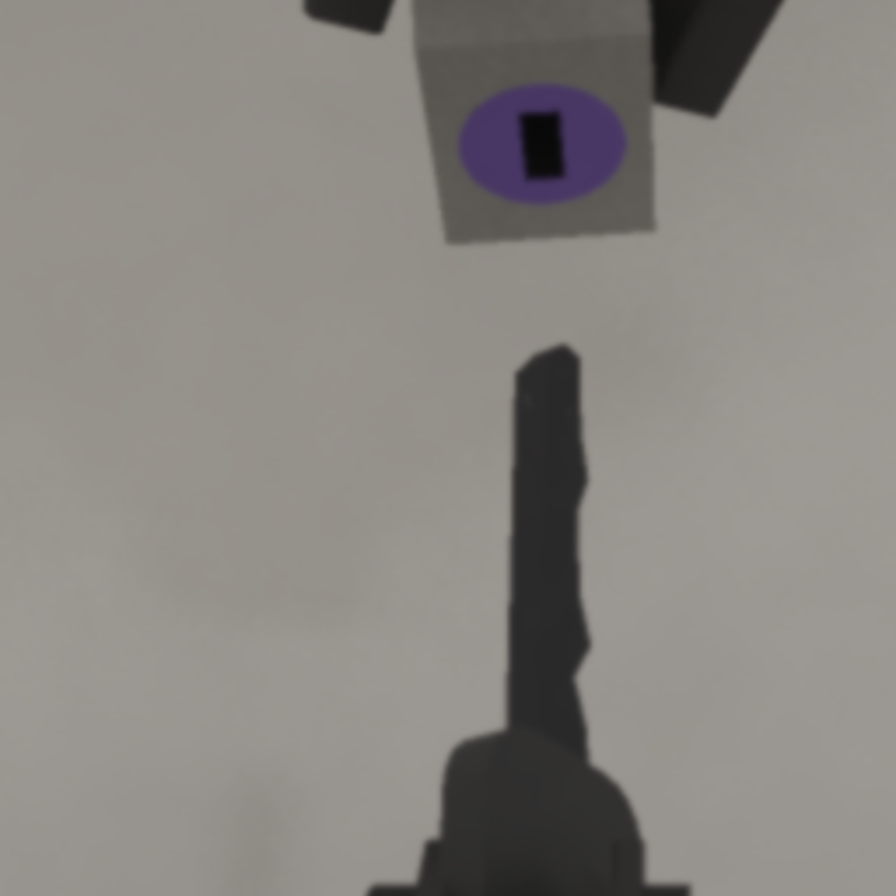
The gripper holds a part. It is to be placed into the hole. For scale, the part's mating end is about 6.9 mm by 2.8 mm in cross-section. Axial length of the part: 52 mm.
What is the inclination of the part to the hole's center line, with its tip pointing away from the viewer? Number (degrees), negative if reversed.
-2.3
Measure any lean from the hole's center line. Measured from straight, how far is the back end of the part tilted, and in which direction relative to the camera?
2.3°, away from the camera
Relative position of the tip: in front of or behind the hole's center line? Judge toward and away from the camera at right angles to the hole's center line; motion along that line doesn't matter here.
behind
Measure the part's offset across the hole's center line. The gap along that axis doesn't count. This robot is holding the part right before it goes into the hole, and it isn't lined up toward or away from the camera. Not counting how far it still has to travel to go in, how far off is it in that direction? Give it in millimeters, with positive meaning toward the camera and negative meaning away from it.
-1.9 mm
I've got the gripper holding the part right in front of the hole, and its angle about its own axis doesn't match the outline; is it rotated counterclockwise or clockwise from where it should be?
It's rotated 31.0° counterclockwise from where it should be.
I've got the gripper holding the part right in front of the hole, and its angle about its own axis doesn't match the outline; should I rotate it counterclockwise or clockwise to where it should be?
Rotate it 31.0° clockwise.
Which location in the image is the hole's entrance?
[542, 146]
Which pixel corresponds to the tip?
[557, 355]
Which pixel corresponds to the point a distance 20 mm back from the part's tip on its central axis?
[552, 596]
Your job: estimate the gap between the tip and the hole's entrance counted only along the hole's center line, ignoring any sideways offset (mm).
17.6
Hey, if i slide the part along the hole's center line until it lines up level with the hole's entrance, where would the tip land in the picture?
[543, 163]
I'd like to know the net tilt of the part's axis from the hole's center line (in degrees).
4.9
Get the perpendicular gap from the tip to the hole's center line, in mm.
1.9
